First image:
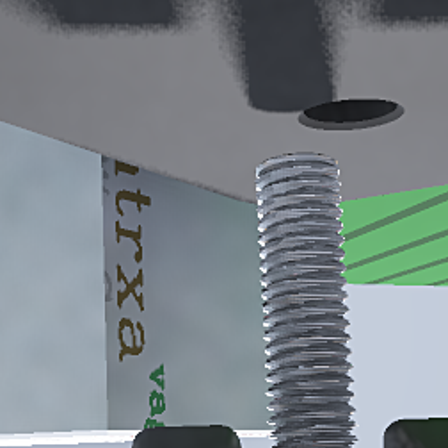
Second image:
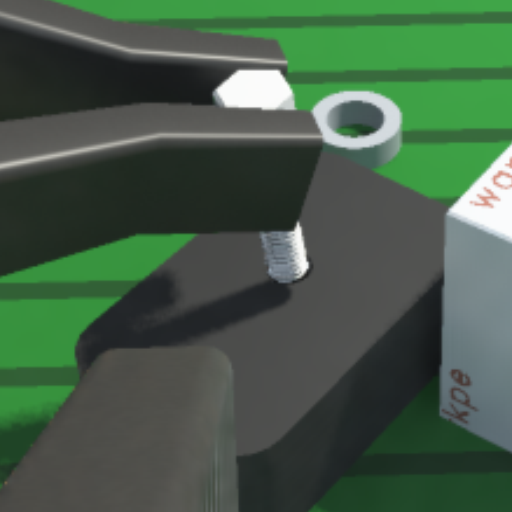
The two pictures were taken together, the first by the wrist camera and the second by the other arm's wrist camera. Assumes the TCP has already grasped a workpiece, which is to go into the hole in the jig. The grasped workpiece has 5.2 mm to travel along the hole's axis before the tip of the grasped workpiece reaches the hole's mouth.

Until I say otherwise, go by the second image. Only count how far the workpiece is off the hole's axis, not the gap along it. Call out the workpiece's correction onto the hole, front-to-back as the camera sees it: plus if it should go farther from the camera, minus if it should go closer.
+5.7 mm
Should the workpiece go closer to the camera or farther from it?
Farther
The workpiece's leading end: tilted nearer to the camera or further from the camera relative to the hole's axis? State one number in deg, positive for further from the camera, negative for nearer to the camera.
0.9
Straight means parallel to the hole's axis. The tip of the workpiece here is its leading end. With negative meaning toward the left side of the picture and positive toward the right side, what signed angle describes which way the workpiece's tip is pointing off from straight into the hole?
+5.1°
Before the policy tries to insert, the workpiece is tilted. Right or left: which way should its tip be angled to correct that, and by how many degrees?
Left, 5.1 degrees
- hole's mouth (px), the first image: (350, 115)
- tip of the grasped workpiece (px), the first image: (296, 166)
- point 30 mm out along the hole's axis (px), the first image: (366, 435)
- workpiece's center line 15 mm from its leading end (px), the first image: (306, 325)
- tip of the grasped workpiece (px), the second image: (287, 268)
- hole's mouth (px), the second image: (288, 266)
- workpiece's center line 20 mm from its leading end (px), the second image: (272, 193)
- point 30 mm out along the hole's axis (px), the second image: (279, 152)
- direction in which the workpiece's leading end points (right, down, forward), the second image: [0.10, 0.72, 0.69]
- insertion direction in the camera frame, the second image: [0.01, 0.74, 0.68]
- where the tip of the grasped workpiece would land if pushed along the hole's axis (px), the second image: (288, 286)
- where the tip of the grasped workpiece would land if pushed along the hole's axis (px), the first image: (294, 112)
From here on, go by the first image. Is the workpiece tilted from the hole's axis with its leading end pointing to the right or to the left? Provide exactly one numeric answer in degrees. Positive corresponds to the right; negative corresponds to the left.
-1.2
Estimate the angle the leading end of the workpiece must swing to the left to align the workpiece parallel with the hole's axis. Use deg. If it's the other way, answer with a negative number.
-1.2
